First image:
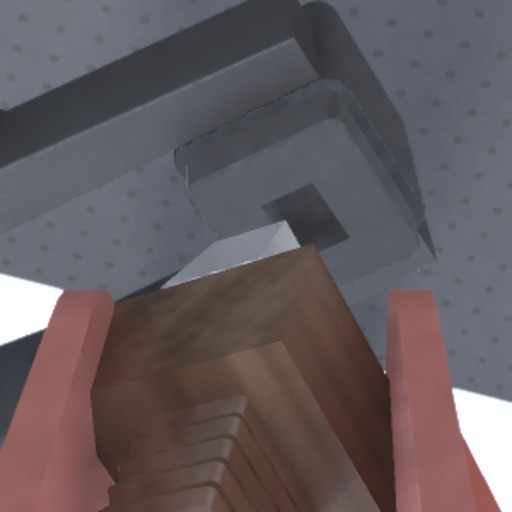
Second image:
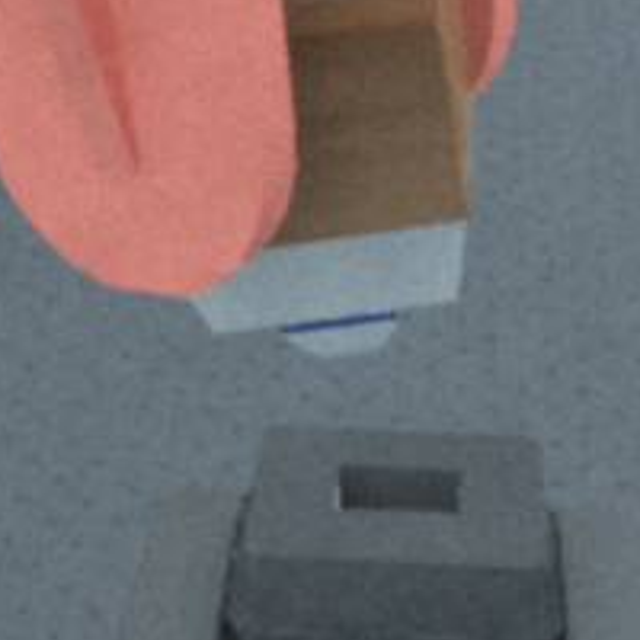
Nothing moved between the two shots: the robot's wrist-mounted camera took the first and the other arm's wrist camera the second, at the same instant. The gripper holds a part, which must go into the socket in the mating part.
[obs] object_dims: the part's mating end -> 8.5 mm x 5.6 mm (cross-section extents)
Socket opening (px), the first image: (305, 222)
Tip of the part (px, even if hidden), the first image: (298, 269)
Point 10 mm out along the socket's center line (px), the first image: (311, 282)
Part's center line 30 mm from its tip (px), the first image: (225, 488)
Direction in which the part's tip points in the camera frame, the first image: [0.20, -0.40, 0.89]
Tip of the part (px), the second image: (351, 341)
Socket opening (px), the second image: (399, 488)
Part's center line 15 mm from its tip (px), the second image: (308, 161)
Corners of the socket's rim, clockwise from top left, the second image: (340, 464), (461, 470), (461, 513), (336, 507)
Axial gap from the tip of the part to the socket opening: 12.1 mm
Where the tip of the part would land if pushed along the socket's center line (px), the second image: (348, 483)
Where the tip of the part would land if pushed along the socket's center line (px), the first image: (292, 197)
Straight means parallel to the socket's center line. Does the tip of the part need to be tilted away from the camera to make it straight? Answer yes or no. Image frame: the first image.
no
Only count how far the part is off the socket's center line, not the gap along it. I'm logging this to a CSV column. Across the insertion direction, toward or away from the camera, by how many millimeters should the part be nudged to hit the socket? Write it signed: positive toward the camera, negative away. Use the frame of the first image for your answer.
-3.9
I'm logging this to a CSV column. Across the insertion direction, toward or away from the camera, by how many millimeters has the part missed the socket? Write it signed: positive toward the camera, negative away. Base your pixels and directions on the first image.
3.9
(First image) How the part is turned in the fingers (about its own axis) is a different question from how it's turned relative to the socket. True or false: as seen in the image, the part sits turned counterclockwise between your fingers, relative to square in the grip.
True
